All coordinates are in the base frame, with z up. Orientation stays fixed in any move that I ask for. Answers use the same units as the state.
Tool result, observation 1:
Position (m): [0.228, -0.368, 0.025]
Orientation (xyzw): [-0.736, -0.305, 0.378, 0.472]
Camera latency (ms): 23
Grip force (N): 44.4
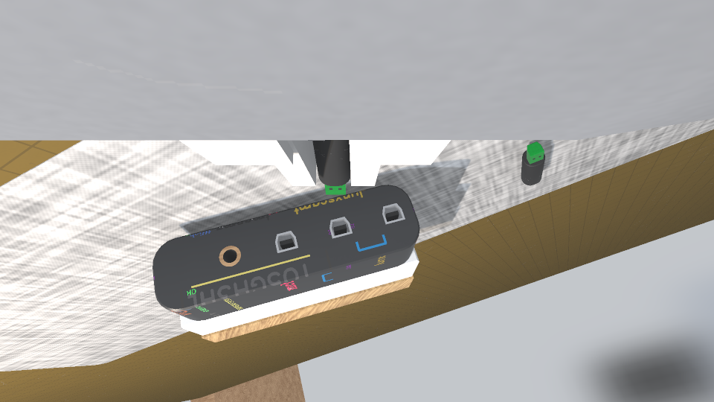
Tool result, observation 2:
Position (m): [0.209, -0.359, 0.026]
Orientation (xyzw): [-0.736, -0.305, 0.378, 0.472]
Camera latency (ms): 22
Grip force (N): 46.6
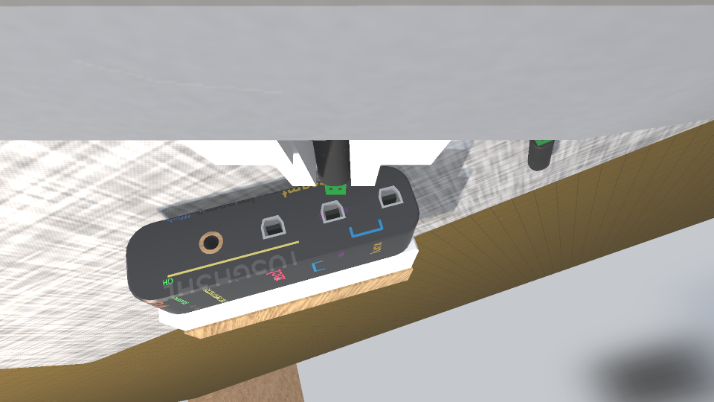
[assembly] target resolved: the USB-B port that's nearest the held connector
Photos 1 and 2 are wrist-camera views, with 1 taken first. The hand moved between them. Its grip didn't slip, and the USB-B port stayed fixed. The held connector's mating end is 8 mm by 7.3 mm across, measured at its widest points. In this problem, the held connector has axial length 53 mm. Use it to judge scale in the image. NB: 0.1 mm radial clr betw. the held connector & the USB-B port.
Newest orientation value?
[-0.736, -0.305, 0.378, 0.472]
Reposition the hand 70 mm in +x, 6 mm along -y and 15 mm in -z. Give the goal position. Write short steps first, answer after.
Now at [0.209, -0.359, 0.026]
Move by [0.070, -0.006, -0.015]
x: 0.209 + 0.070 = 0.279
y: -0.359 - 0.006 = -0.365
z: 0.026 - 0.015 = 0.011
Final answer: [0.279, -0.365, 0.011]
